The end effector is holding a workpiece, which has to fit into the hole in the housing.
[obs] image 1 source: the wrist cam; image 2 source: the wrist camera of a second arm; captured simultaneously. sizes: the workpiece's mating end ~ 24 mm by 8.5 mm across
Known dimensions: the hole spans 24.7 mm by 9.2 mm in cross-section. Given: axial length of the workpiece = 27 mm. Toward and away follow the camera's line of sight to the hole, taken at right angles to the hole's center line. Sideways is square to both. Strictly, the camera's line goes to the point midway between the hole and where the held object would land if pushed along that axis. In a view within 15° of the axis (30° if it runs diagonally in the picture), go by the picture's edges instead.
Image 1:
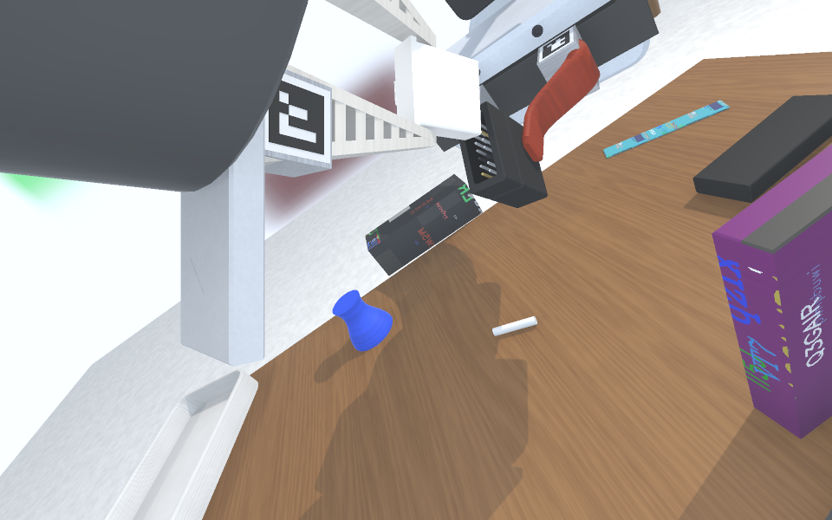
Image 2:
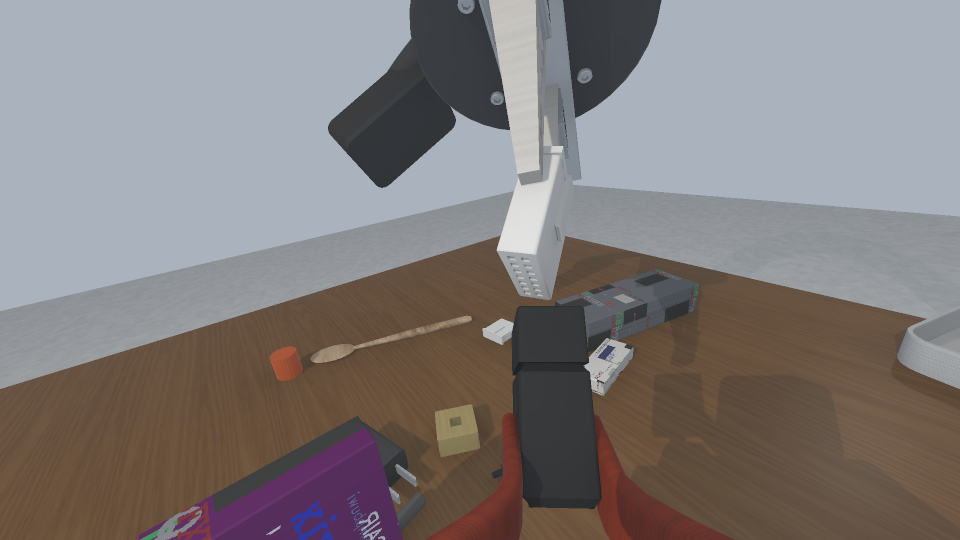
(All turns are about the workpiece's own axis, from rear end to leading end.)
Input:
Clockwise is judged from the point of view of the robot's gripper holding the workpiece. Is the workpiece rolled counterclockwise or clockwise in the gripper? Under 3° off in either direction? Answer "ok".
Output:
ok
